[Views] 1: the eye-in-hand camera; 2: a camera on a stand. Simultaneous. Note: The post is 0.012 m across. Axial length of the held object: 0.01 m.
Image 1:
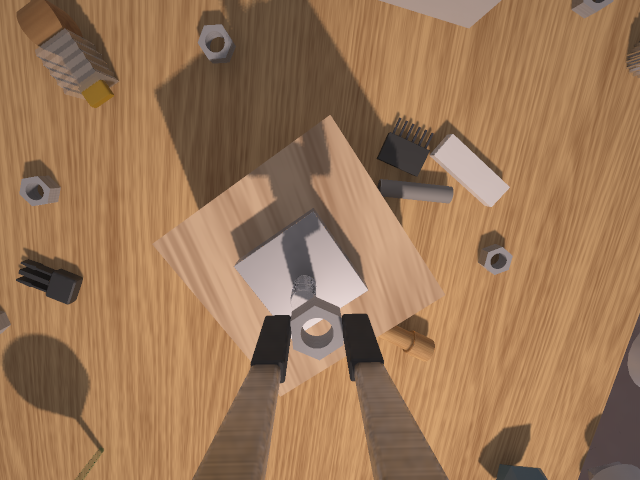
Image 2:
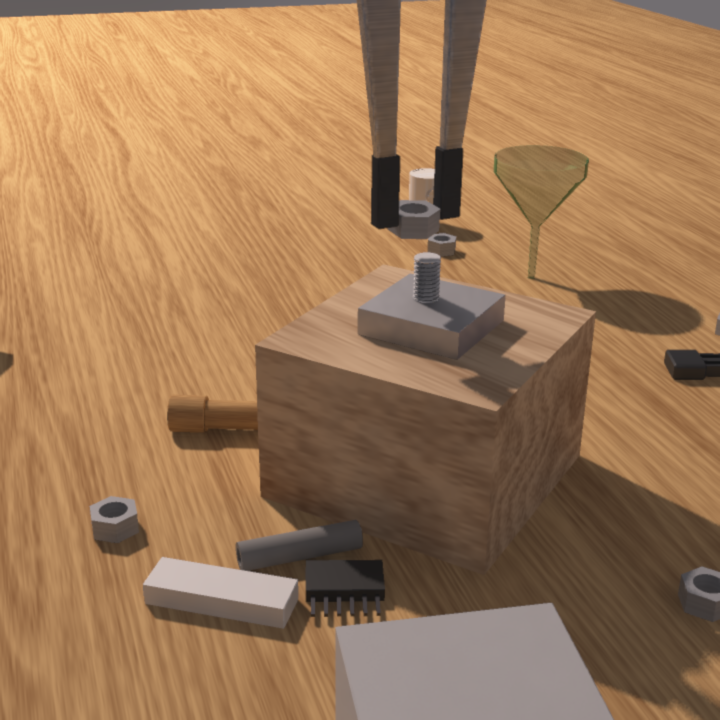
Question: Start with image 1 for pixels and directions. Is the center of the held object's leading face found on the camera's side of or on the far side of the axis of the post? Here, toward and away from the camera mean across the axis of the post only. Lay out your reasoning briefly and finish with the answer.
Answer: Image 1: leading end at [316, 321], post at [303, 302]
Image 2: leading end at [413, 230], post at [427, 256]
Let g be the gap along the axis, d the offset away from image 1's camera, and s the offset to the right in image 1
s ≈ 5.8 mm
In image 1 it looks 7.4 mm out along the axis: 0.41 g + 0.91 d - 0.04 s = 7.4
In image 2 it looks 11.0 mm out along the axis: 0.94 g + 0.32 d - 0.16 s = 11.0
Solving: g = 11.6 mm, d = 3.2 mm
Answer: far side
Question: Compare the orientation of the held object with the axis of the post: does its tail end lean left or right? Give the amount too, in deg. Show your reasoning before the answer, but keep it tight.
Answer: Leading end at [316, 321]
10 mm back along its center line: [317, 333]
If it were straight, that would be at [317, 334]
The difference has a component of 0.1 px right
At about 2.66 px/mm, that's 0.1 / 2.66 = 0.0 mm
Its tail end leans asin(0.0 / 10) = 0° that way
Answer: 0°
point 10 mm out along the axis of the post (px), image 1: [302, 312]
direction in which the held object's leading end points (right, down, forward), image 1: [-0.02, -0.18, 0.98]
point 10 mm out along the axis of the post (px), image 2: [428, 235]
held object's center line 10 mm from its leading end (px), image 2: [414, 208]
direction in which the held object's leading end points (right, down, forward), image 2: [-0.02, 0.88, 0.48]
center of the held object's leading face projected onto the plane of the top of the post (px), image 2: [412, 256]
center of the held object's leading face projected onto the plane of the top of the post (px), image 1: [316, 309]
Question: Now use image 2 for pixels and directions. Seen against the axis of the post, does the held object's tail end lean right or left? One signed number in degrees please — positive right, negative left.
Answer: 1
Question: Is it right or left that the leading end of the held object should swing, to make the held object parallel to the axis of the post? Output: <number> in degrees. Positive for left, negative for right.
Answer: -1
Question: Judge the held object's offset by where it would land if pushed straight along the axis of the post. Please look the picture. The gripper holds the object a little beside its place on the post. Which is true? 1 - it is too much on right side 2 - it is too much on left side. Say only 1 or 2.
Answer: 2
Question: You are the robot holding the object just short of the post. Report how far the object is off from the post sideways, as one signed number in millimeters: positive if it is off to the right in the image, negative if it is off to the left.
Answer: -6.6 mm
